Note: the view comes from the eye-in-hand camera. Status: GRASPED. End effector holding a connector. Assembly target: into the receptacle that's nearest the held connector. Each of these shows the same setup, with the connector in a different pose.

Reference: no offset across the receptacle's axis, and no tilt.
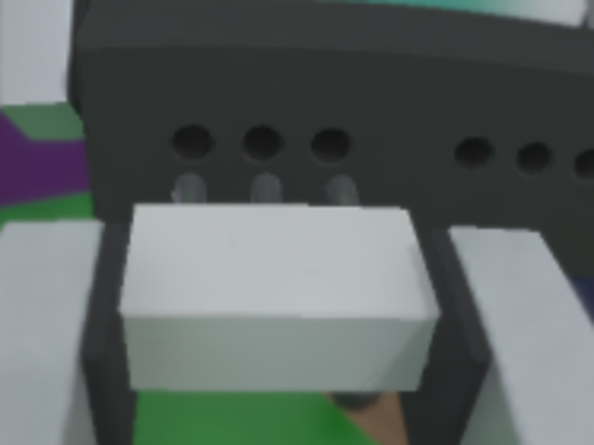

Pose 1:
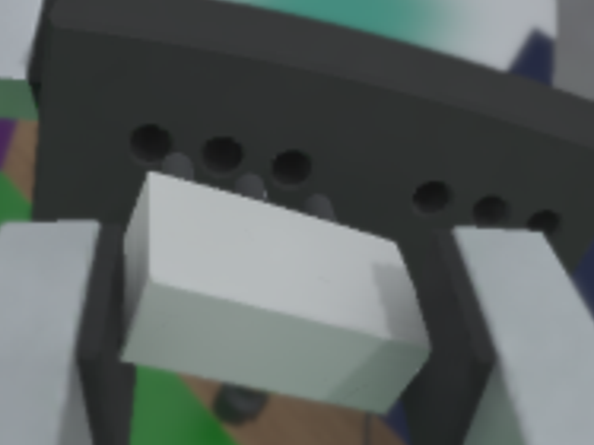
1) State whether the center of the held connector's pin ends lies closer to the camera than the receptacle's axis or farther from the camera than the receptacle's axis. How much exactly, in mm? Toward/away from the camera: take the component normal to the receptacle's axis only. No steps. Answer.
0.9 mm farther

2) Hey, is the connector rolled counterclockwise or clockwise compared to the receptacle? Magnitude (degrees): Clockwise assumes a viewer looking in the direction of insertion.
8.8° clockwise

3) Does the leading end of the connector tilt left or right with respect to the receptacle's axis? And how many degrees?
3.0° left

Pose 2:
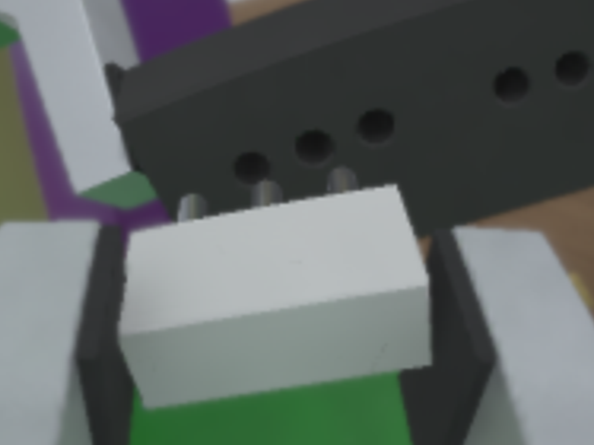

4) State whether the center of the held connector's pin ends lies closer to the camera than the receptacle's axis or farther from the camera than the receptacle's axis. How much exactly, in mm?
2.2 mm closer

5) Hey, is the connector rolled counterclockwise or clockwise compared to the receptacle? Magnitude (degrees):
10.2° clockwise

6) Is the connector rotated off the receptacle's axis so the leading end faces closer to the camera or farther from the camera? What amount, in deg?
2.4° farther

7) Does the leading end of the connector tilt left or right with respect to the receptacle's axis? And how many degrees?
0.1° right

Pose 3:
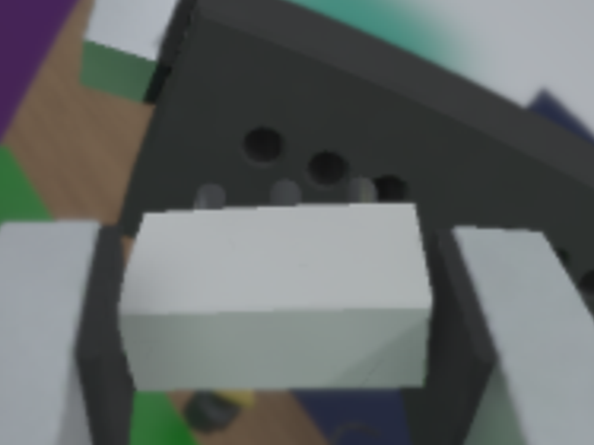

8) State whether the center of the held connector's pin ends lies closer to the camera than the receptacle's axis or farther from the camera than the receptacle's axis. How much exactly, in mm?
2.4 mm closer

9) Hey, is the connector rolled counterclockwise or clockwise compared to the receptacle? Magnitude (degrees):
27.7° counterclockwise

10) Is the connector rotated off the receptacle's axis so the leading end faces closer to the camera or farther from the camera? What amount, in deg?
2.1° farther

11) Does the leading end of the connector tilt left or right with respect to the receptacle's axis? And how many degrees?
3.4° right

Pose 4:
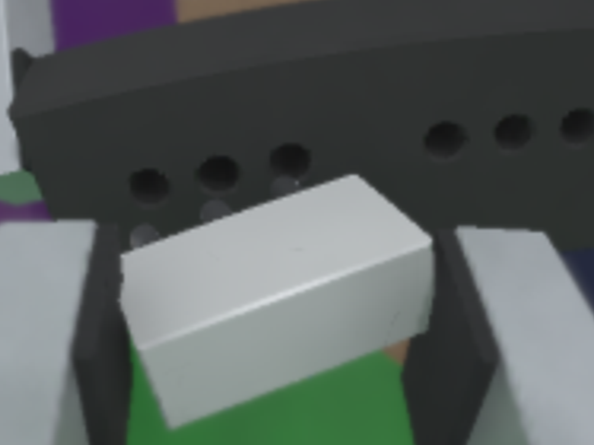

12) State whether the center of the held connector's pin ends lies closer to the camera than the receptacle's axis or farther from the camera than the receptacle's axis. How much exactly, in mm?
1.8 mm farther

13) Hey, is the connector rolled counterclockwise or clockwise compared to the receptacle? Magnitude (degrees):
0.4° counterclockwise

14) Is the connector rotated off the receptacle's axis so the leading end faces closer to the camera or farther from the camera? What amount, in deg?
10.5° farther

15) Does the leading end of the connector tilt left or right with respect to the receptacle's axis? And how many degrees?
16.2° left

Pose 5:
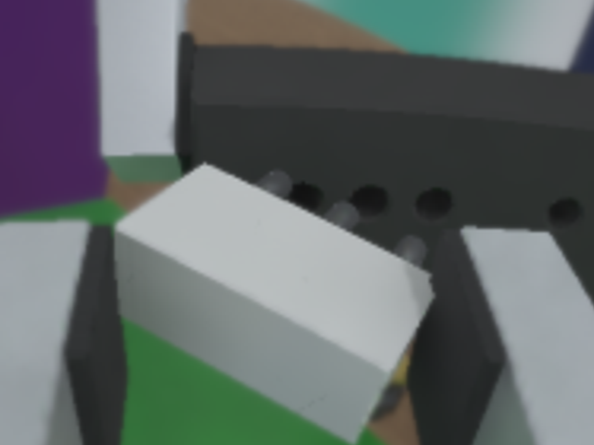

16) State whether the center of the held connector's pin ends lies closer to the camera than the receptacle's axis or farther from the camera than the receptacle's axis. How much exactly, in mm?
4.6 mm closer

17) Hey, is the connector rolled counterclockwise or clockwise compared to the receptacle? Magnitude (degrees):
11.1° clockwise

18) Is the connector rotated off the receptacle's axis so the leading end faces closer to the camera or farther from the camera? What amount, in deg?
17.1° farther

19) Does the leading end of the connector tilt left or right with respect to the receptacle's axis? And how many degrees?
24.6° right

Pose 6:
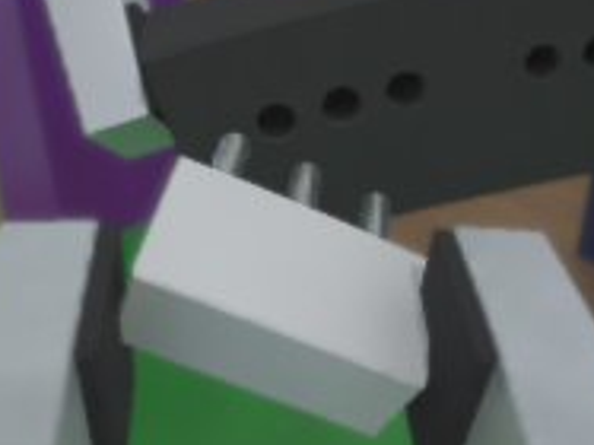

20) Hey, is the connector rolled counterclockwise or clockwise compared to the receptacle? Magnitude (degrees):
36.0° clockwise

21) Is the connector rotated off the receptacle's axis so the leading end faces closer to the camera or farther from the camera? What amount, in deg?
1.2° closer

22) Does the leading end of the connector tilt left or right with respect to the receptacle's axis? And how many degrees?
15.2° right
